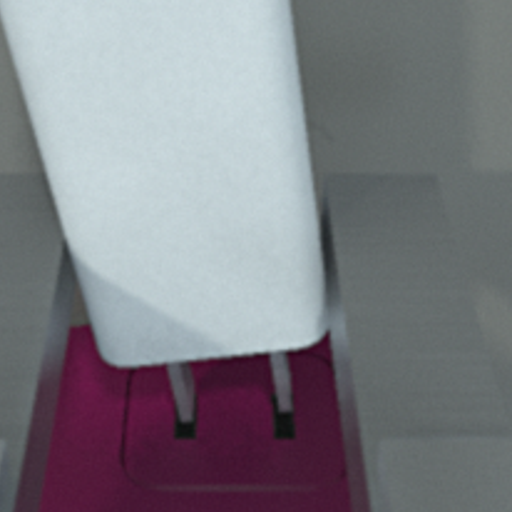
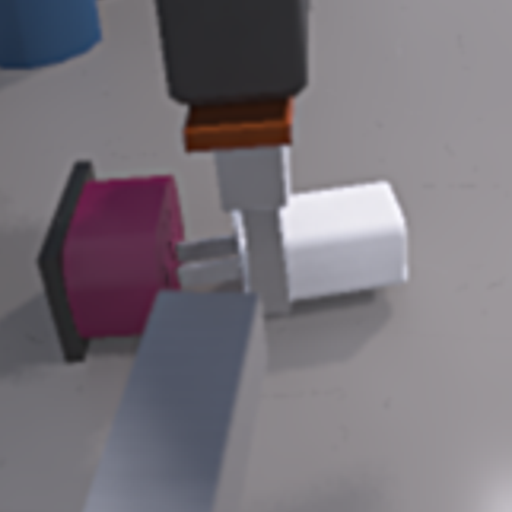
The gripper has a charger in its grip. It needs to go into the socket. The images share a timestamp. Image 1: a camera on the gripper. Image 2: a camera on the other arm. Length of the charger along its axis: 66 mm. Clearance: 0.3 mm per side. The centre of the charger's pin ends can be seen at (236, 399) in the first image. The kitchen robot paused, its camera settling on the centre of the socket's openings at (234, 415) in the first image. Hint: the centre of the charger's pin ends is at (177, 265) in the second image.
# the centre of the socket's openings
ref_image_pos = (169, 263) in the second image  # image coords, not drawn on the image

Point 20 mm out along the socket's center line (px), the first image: (236, 300)
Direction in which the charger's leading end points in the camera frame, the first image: [0.15, 0.83, 0.54]
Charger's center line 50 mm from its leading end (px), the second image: (343, 239)
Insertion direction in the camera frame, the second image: [-1.00, 0.07, -0.07]
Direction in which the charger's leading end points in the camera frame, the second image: [-0.97, 0.15, -0.19]
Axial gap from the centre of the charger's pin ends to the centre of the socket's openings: 2.3 mm
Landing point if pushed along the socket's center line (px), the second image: (169, 265)
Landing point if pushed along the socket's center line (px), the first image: (236, 411)
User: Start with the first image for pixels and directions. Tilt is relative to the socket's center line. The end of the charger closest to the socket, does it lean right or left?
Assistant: It leans right.
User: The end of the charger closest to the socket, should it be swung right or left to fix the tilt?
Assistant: It should be swung left.
